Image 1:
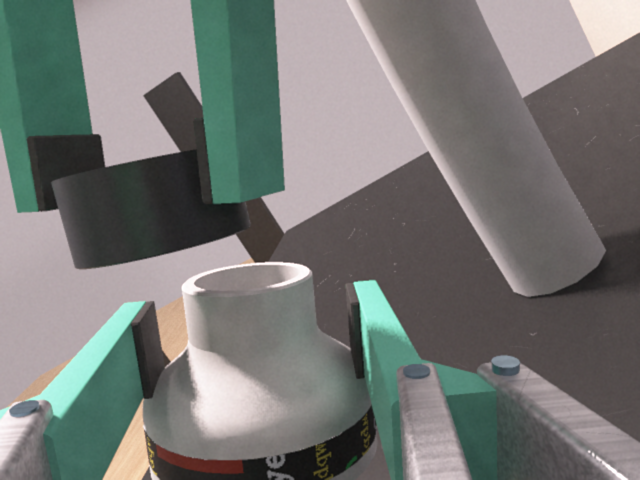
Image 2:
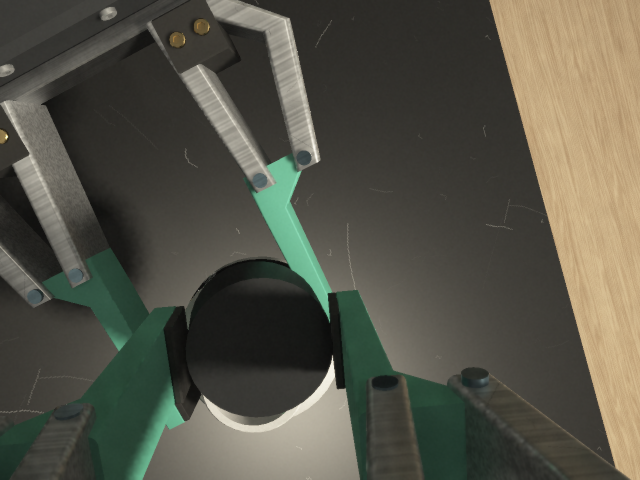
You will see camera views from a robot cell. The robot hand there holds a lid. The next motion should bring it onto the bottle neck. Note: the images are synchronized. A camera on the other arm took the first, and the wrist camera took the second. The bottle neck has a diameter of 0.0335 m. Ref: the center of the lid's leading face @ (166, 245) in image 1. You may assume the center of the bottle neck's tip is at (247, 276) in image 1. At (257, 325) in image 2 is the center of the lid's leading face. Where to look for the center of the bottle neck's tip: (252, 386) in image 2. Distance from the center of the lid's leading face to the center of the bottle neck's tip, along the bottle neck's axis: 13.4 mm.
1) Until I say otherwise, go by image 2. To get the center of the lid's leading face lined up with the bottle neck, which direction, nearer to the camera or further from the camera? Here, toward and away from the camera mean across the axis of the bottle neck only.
Further
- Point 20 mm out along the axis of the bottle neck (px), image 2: (247, 419)
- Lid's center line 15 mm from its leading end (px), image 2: (260, 344)
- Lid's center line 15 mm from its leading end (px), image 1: (148, 177)

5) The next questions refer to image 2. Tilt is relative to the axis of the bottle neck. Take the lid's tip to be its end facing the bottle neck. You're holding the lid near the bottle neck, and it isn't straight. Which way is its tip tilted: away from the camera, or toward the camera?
away

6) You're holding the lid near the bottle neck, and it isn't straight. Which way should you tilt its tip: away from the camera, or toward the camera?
toward
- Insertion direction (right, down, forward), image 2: [-0.03, -0.23, 0.97]
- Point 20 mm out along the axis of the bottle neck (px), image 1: (239, 199)
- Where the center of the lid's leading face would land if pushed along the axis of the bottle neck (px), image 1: (173, 305)
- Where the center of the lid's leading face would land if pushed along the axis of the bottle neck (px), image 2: (260, 309)

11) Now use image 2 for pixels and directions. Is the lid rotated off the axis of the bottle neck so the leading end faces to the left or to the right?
Left

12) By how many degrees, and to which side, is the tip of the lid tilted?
7° to the left

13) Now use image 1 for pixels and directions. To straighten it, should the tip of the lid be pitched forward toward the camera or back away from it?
The tip should be pitched back away from the camera.

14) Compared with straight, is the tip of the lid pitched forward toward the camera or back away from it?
The tip is pitched forward toward the camera.
